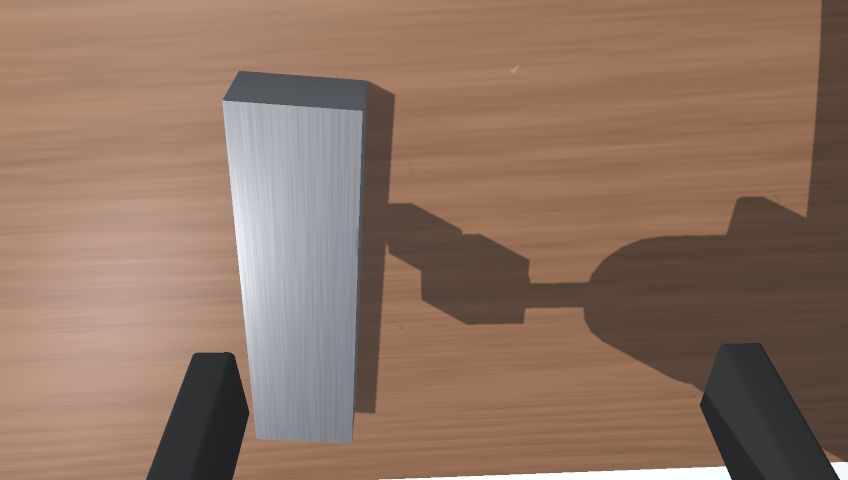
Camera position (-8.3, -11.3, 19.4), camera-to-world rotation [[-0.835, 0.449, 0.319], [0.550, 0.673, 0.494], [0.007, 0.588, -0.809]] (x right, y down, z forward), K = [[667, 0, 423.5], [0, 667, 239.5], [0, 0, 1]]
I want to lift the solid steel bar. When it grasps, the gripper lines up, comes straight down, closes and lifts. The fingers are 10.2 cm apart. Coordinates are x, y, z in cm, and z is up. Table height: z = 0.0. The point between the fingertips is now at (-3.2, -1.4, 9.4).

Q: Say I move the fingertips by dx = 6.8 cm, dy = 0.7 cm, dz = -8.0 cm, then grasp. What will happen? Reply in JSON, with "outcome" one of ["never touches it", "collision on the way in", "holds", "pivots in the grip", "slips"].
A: {"outcome": "holds"}

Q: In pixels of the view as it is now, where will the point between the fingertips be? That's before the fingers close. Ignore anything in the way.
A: (304, 293)
